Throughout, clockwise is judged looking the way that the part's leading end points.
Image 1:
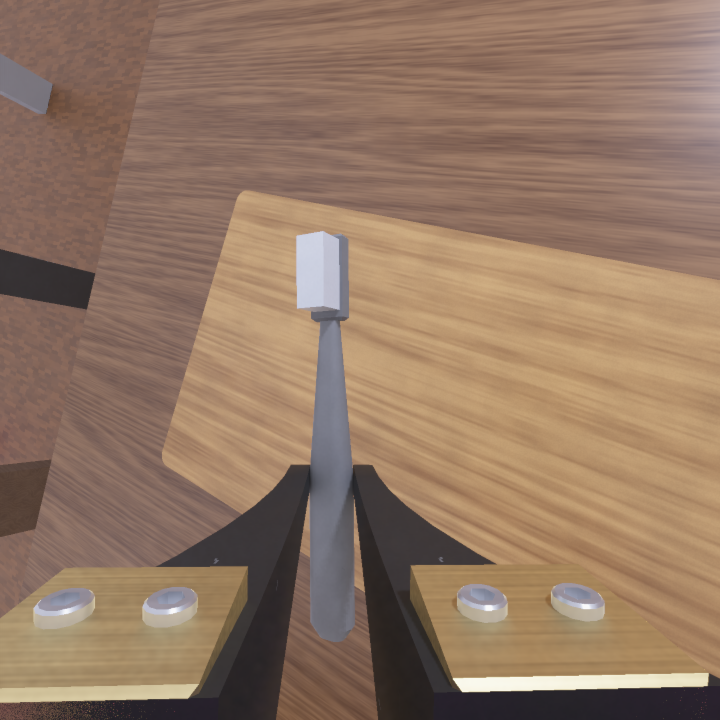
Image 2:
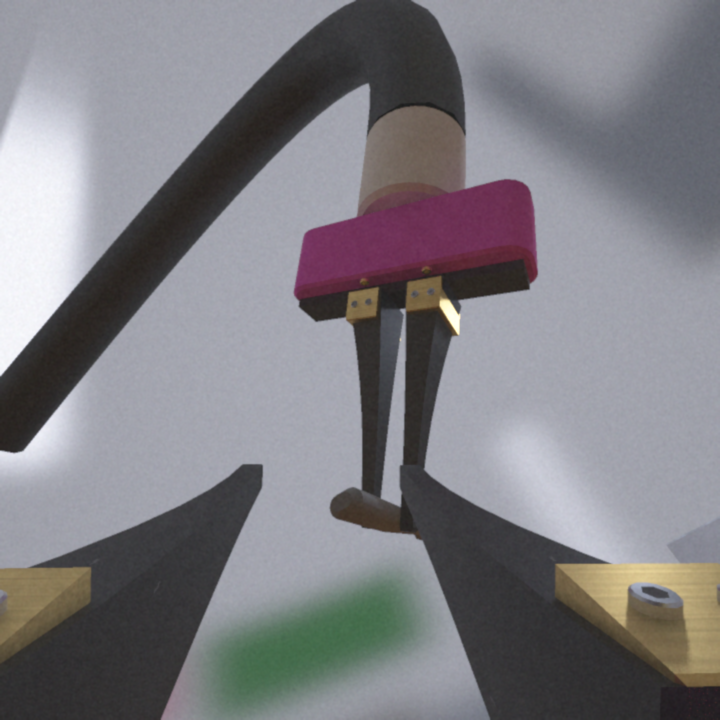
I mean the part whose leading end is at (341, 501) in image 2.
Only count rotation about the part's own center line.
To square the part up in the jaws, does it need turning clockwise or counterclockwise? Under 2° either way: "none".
counterclockwise

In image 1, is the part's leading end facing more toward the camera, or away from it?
away

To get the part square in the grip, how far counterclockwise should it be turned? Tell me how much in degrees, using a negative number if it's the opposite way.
30.2
